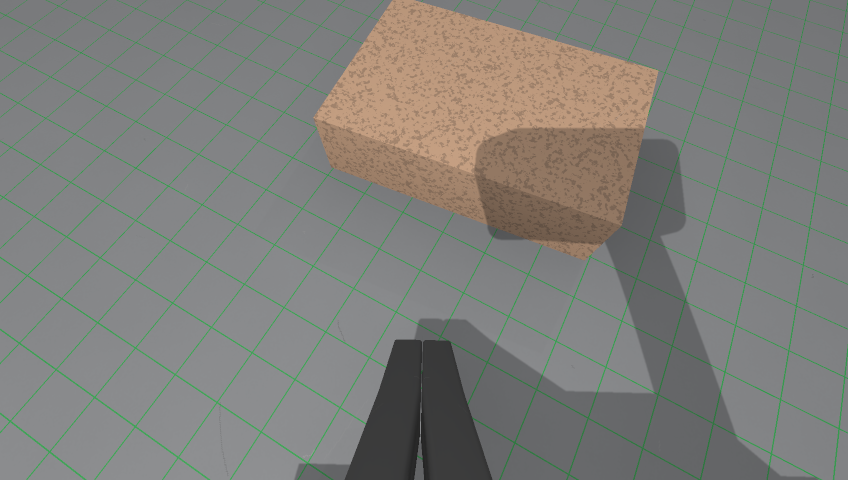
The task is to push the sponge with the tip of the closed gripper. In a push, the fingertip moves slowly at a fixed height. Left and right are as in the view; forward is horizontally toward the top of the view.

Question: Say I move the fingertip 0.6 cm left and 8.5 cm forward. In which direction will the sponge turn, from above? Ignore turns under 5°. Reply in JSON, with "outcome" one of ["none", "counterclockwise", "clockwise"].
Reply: {"outcome": "clockwise"}

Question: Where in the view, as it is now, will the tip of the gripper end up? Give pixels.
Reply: (405, 121)
